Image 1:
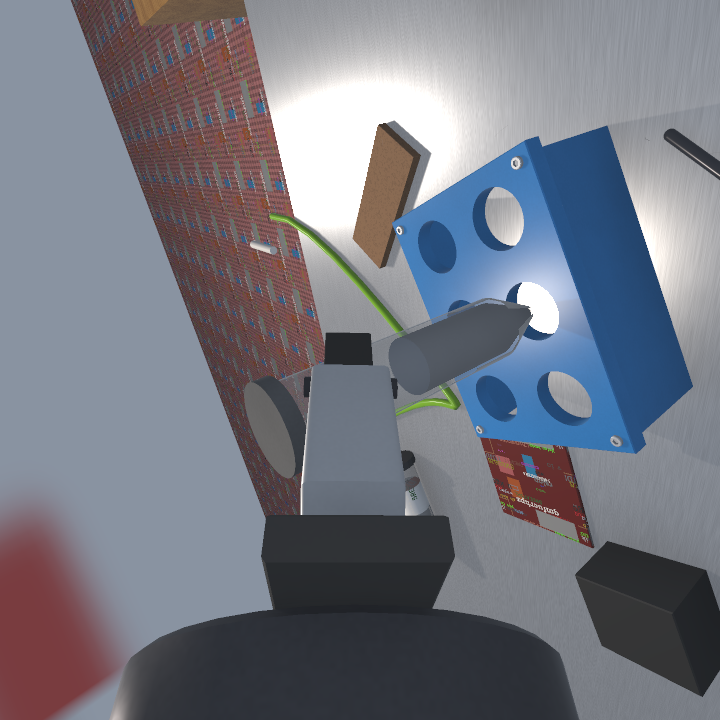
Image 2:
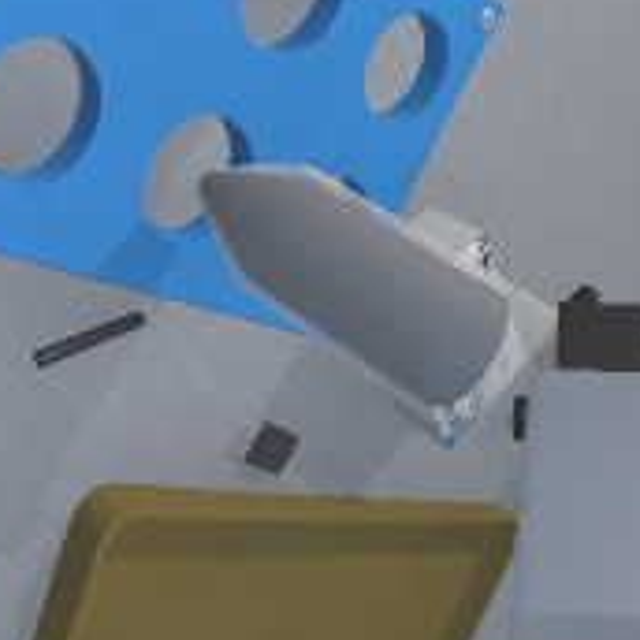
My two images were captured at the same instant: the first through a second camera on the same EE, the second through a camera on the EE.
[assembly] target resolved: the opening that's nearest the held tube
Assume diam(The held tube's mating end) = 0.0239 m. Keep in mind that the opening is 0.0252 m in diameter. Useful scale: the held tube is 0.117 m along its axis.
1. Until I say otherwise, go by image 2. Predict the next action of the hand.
Tilt the held tube's back end 3° toward the top of the picture and 5° nearer to the camera, pivoting on its leading end. Then push it straight in.
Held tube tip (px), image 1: [526, 312]
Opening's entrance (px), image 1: [530, 311]
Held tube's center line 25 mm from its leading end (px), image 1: [486, 331]
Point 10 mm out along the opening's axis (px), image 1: [514, 320]
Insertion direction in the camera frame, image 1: [0.79, -0.41, 0.45]
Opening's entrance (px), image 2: [199, 180]
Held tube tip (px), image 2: [207, 181]
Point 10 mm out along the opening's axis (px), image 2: [230, 197]
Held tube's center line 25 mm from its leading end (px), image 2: [294, 238]
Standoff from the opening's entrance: 2 mm
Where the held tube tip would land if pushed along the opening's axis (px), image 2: [202, 178]
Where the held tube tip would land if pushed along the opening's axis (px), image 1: [529, 311]
